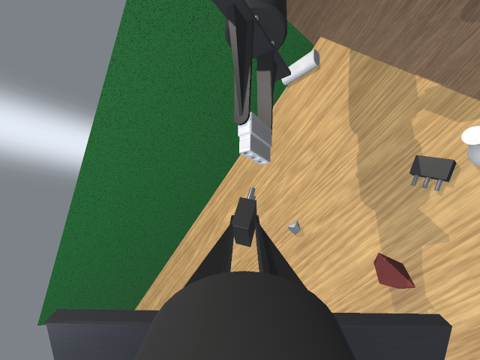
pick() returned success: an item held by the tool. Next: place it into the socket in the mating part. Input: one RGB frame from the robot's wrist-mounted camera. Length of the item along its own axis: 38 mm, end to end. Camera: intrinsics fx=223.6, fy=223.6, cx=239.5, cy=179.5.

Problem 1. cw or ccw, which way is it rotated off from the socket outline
cw

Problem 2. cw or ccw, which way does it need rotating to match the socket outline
ccw

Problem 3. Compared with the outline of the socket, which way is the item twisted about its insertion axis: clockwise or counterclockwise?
It's twisted clockwise.

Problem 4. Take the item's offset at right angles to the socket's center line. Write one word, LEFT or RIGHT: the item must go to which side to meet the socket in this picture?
RIGHT

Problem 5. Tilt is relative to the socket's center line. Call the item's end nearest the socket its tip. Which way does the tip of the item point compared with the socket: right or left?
Right

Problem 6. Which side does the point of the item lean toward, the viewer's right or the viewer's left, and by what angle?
The viewer's right, 13°

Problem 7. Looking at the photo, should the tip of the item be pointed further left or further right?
It should be pointed further left.

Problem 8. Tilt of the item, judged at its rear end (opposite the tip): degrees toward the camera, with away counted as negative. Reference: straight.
20°

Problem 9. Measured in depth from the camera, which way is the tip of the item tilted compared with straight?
Away from the camera

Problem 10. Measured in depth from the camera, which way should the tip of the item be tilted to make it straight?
Toward the camera
